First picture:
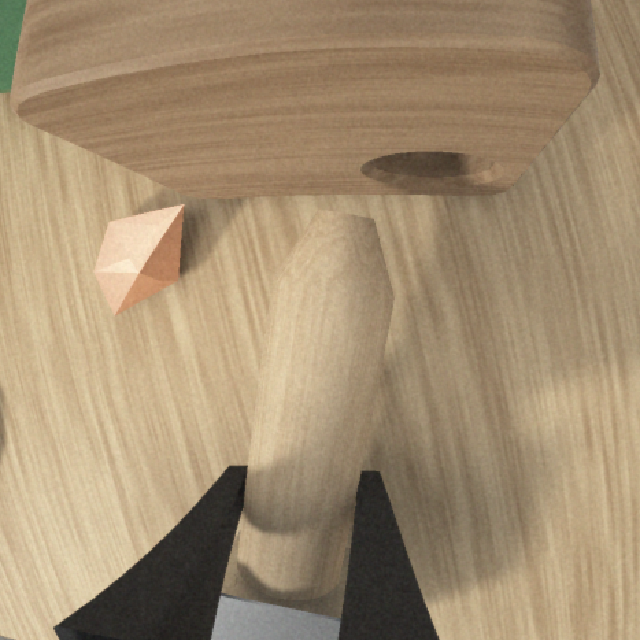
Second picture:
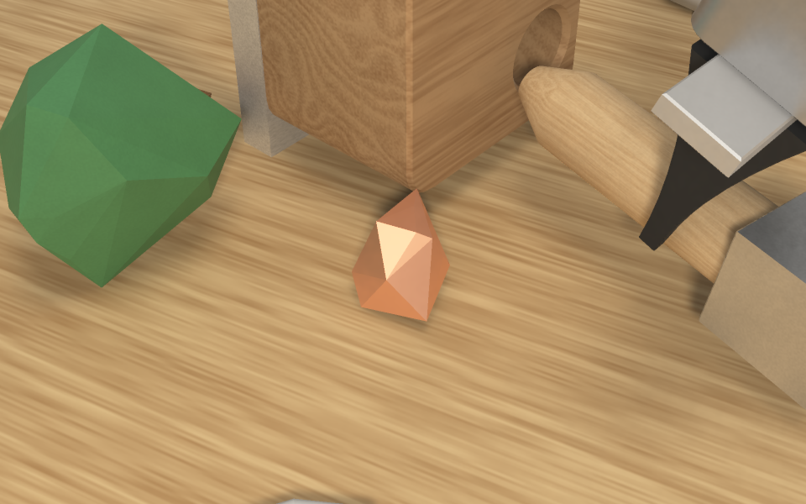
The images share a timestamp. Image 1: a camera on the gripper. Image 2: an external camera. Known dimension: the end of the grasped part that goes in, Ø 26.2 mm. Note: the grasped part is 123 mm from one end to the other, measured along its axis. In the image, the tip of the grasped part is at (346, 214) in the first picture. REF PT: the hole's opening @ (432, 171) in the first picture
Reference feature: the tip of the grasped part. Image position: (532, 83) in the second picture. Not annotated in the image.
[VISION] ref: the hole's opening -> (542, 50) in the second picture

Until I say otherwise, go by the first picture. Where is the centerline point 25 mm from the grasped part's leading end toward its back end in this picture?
(326, 329)

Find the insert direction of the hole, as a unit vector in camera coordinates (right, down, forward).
[0.01, -0.99, -0.14]

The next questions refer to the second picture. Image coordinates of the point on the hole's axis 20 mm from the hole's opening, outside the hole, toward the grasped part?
(594, 73)

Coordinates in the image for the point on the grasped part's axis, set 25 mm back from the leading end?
(591, 127)

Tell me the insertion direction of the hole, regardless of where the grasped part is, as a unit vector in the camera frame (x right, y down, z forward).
[-0.74, -0.43, 0.51]

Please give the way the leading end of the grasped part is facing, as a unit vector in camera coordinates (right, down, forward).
[-0.62, -0.59, 0.52]

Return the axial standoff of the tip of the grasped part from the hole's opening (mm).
9.8

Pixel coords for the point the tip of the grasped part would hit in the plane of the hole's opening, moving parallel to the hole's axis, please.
(507, 71)

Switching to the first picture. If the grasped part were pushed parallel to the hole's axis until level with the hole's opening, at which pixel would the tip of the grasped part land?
(346, 170)

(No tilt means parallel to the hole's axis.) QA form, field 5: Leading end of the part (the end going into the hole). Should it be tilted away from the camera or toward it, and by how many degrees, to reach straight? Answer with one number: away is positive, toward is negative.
7°

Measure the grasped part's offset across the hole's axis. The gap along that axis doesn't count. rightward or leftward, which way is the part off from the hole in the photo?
leftward

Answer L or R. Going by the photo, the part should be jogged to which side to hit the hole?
R

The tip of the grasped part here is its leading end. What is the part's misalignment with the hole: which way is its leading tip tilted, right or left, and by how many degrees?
Right, 9 degrees

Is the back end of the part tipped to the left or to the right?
left

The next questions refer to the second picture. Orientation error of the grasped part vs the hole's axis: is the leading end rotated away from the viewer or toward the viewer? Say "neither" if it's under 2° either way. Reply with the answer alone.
away

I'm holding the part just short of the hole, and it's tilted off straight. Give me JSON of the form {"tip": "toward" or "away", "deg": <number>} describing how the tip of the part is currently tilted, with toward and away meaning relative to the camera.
{"tip": "away", "deg": 4}

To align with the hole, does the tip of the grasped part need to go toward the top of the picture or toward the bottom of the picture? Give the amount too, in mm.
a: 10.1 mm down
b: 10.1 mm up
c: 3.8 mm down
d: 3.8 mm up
b
